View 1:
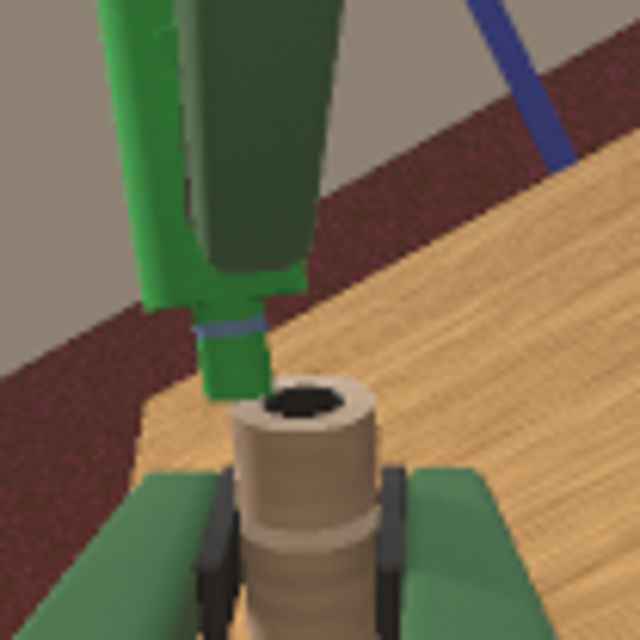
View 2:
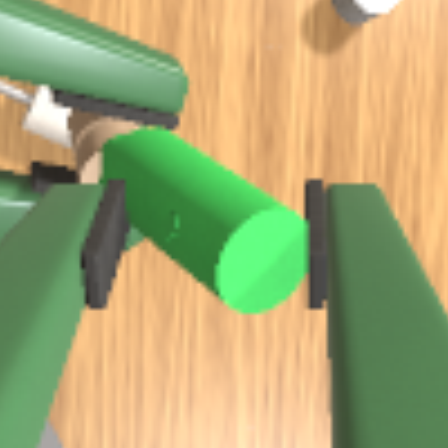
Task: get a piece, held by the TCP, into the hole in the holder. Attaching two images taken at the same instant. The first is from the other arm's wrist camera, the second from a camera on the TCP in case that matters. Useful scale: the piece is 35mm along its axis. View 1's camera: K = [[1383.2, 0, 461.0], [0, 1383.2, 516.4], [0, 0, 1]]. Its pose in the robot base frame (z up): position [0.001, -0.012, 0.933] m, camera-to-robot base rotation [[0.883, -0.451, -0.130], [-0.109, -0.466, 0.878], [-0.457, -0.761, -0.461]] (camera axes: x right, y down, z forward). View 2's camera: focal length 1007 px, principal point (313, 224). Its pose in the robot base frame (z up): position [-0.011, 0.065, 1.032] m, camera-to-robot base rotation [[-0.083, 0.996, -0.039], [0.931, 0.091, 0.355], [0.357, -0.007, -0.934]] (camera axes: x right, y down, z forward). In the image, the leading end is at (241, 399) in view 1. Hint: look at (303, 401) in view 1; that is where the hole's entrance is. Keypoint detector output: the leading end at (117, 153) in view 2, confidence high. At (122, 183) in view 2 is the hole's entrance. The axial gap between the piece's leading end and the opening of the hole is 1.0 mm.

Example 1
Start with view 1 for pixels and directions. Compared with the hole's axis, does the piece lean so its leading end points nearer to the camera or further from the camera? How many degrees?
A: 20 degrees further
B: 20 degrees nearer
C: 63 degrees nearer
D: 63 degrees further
B

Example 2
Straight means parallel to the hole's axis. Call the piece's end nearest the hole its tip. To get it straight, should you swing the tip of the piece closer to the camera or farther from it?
farther
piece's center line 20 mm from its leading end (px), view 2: (194, 209)
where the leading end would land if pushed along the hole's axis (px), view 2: (116, 150)
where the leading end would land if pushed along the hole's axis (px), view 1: (242, 411)
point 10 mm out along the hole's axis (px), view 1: (296, 278)
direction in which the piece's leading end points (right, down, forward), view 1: [0.12, 0.98, 0.16]
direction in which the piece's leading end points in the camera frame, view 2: [-0.59, -0.38, 0.71]
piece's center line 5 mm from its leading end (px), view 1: (231, 334)
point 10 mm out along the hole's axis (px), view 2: (132, 216)

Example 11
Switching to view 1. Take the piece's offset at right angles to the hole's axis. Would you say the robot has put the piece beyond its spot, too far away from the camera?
No
